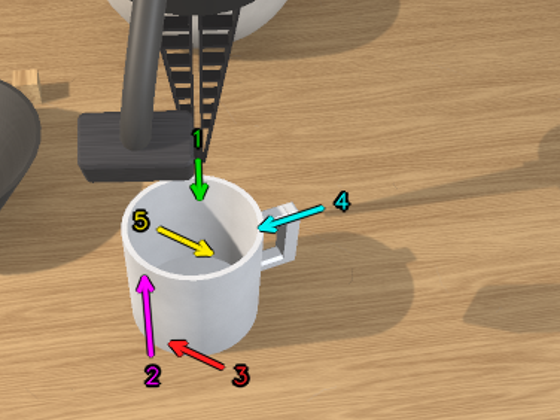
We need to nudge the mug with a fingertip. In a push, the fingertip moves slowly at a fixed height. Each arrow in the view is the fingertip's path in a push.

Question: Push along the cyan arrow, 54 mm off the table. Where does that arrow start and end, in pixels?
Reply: From (321, 208) to (261, 228)

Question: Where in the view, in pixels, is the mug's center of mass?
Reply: (202, 270)

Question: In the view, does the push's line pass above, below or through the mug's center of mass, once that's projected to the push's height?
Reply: Through it

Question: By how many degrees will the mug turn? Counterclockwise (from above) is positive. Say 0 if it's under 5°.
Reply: 0
